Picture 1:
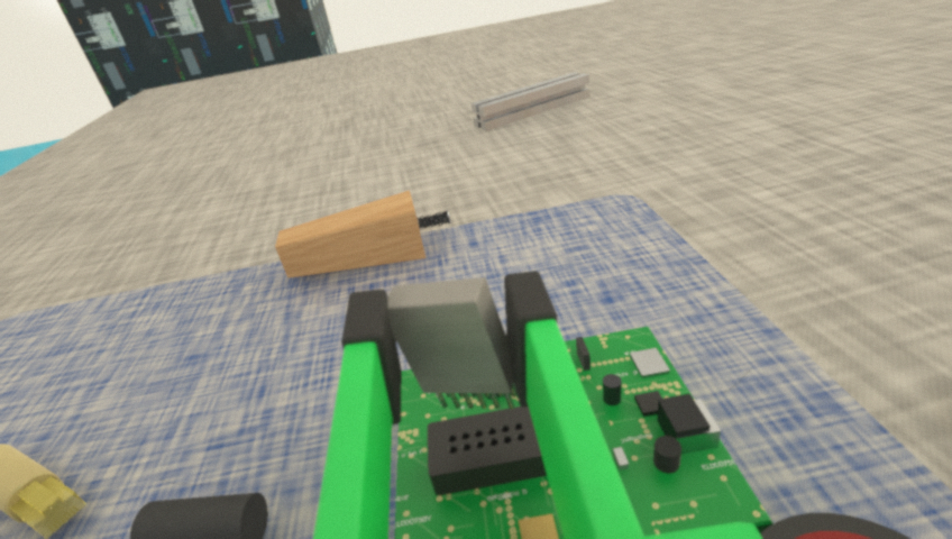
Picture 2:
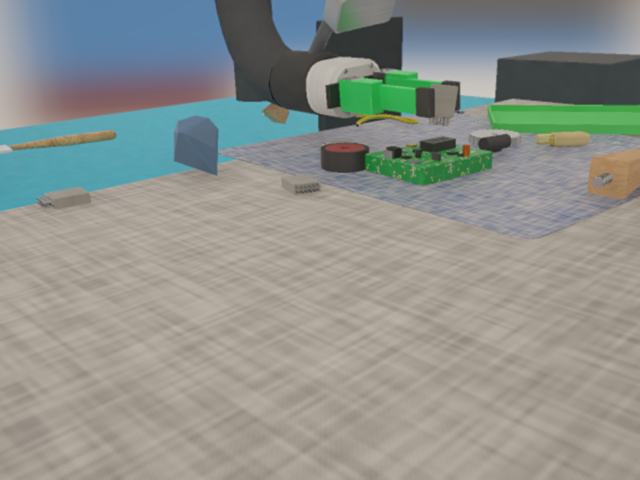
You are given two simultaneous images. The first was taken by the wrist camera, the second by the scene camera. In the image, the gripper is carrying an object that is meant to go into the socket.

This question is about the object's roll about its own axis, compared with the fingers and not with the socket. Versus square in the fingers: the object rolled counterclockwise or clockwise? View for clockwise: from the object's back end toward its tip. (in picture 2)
Clockwise
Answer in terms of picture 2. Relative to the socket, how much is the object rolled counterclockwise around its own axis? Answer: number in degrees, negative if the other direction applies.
-21
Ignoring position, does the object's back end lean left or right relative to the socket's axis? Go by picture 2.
Right
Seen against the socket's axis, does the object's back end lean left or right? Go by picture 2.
Right
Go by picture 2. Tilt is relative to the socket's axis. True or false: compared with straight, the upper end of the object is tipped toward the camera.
False
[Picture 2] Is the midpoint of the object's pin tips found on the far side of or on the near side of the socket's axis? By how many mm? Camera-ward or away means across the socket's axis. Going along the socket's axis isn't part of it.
1 mm to the near side
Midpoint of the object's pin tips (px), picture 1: (479, 400)
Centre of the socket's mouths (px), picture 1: (486, 437)
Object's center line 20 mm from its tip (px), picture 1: (453, 342)
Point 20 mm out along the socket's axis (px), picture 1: (474, 382)
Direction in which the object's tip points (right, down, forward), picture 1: [0.29, 0.80, 0.53]
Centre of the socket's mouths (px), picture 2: (438, 139)
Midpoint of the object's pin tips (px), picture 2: (438, 125)
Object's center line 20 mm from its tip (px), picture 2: (442, 102)
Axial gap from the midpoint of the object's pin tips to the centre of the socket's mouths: 13 mm
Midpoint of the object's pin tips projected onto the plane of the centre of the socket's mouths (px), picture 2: (438, 139)
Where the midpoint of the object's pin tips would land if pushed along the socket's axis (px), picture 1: (486, 435)
